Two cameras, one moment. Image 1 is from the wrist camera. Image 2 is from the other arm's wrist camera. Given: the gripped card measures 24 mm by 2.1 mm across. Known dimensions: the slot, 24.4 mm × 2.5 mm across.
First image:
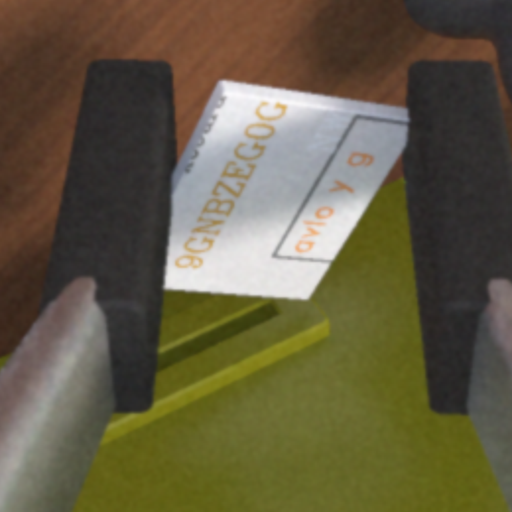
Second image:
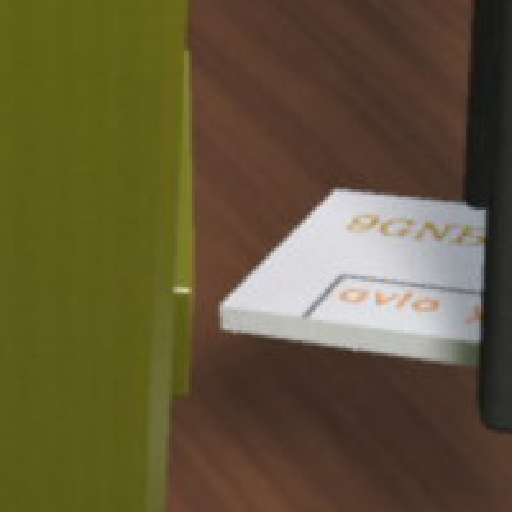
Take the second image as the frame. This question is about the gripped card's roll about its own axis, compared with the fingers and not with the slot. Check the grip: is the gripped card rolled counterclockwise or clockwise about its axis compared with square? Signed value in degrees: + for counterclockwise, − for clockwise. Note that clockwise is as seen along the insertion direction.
14.2

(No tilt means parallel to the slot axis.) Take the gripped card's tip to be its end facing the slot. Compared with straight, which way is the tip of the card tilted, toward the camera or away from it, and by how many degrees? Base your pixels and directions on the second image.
Away from the camera, 28.0°

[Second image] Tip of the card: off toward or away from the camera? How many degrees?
Away, 28.0°

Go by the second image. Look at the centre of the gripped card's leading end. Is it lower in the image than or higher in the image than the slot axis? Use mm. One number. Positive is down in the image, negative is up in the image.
3

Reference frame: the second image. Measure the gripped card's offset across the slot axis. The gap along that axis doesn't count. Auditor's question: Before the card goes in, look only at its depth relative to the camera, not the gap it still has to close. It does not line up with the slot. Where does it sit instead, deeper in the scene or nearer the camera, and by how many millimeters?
Nearer the camera, 4 mm

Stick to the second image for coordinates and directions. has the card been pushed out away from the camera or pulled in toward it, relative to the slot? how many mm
pulled in toward the camera, 4 mm

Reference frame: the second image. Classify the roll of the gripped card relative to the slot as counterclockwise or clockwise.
Clockwise

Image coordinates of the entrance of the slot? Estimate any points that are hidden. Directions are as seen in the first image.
(188, 346)

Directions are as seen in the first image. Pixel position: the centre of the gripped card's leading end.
(217, 286)

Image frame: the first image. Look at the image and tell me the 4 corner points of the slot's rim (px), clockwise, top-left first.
(93, 381), (269, 299), (279, 312), (101, 395)

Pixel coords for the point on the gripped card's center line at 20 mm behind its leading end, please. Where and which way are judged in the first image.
(280, 176)

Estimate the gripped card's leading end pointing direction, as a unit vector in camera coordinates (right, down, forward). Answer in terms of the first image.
[-0.38, 0.72, 0.58]

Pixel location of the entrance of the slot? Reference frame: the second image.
(188, 213)

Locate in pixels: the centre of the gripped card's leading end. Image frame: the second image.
(279, 255)

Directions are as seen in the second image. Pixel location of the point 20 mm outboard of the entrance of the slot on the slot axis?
(420, 221)

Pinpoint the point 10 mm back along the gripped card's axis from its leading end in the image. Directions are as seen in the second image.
(390, 270)

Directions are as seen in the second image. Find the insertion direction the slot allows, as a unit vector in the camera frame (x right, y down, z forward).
[-1.00, -0.02, 0.08]

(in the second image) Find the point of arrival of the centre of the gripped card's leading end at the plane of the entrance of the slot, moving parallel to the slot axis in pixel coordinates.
(189, 252)

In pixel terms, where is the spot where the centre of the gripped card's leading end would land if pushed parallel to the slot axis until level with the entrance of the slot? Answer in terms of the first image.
(225, 328)

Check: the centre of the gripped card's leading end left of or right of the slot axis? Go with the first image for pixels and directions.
Right

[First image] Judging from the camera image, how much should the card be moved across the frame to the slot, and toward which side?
5 mm toward the left
